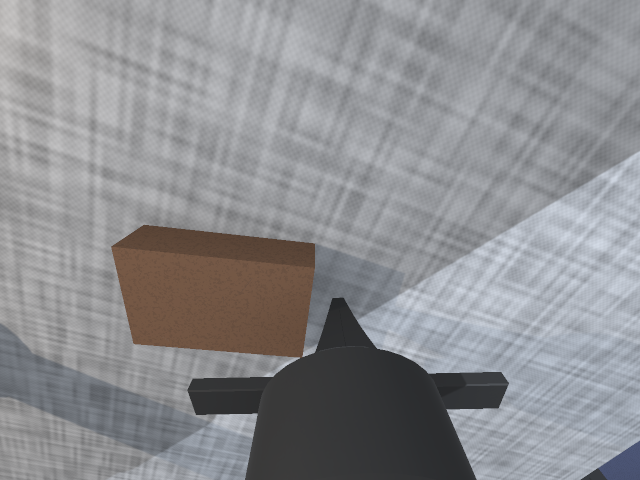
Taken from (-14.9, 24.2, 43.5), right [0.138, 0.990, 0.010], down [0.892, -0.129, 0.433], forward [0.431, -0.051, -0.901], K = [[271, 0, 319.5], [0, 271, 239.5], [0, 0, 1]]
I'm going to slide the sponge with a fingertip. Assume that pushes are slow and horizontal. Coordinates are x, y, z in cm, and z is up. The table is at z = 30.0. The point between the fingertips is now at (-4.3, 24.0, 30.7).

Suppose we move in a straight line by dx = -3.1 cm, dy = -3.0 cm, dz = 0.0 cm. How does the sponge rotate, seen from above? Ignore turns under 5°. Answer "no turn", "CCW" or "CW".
CCW

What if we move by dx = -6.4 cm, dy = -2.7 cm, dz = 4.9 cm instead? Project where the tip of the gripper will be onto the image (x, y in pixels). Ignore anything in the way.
(245, 260)

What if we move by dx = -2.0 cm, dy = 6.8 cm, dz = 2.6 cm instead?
(481, 291)
